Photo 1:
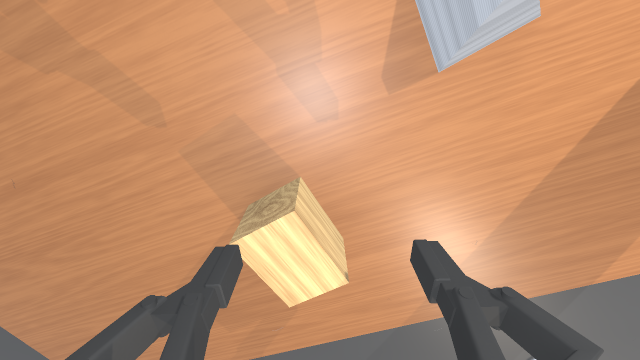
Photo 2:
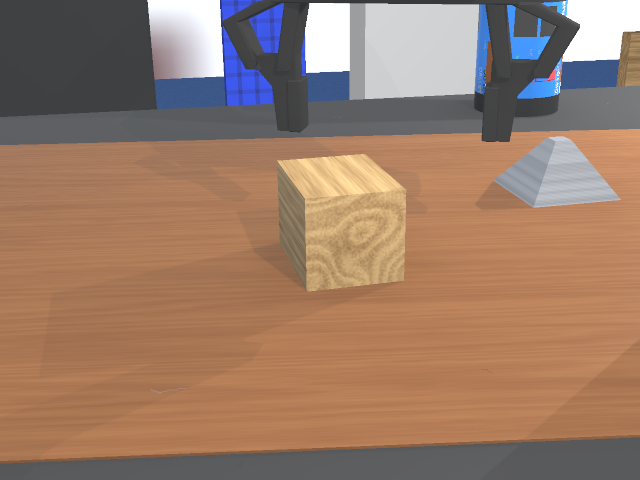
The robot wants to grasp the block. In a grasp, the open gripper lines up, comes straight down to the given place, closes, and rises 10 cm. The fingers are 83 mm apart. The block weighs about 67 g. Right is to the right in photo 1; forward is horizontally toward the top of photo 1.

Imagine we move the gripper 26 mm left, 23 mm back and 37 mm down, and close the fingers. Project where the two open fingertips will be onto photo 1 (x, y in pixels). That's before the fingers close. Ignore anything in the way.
[224, 241] and [347, 238]

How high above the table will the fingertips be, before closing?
19 mm

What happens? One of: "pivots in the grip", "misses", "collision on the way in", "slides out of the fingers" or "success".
success

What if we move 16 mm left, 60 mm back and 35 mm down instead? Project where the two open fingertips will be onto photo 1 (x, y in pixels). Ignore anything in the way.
[244, 283] and [358, 280]

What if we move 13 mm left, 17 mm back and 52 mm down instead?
[247, 221] and [363, 217]

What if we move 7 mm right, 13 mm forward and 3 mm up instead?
[250, 237] and [433, 232]
